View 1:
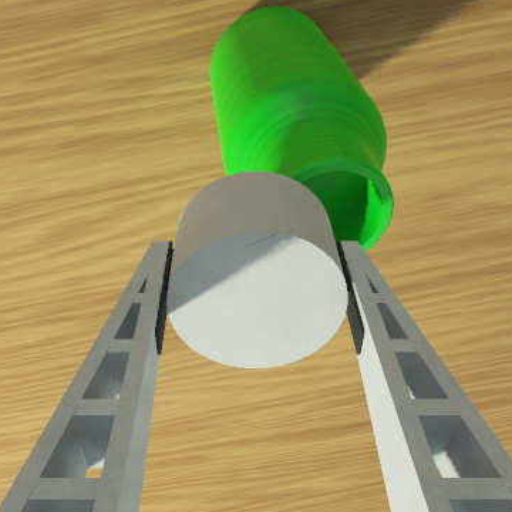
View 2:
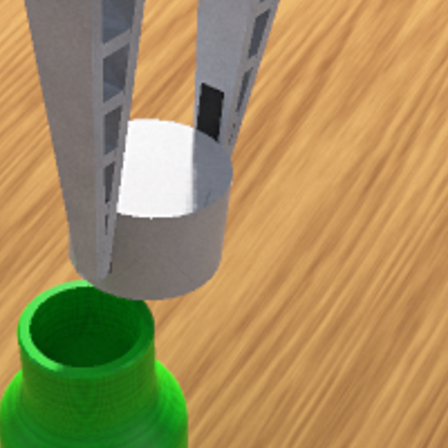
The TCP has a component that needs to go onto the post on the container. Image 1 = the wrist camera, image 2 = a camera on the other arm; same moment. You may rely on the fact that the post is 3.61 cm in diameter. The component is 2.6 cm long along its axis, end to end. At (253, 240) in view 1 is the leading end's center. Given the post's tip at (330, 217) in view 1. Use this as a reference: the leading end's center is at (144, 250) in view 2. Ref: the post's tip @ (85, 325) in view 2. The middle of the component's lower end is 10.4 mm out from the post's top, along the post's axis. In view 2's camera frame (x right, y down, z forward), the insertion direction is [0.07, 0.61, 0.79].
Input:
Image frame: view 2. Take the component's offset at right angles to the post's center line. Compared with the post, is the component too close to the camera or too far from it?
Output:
Too far

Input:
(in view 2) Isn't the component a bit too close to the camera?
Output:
No

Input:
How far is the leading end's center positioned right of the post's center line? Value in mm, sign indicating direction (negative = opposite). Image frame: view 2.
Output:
16.3

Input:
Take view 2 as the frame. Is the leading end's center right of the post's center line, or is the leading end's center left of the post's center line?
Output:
right

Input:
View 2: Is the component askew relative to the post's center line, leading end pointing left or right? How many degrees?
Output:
5° left

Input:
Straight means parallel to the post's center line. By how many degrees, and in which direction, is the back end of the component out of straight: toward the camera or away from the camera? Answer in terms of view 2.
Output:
3°, away from the camera
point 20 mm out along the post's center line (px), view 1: (348, 261)
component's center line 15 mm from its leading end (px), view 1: (255, 275)
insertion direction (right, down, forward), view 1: [-0.09, -0.62, 0.78]
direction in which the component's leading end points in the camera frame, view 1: [0.00, -0.61, 0.80]
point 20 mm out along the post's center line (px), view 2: (81, 269)
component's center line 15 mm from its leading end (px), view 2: (148, 203)
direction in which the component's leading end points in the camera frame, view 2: [-0.01, 0.65, 0.76]
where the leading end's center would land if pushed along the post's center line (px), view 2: (145, 279)
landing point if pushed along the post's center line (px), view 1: (249, 218)
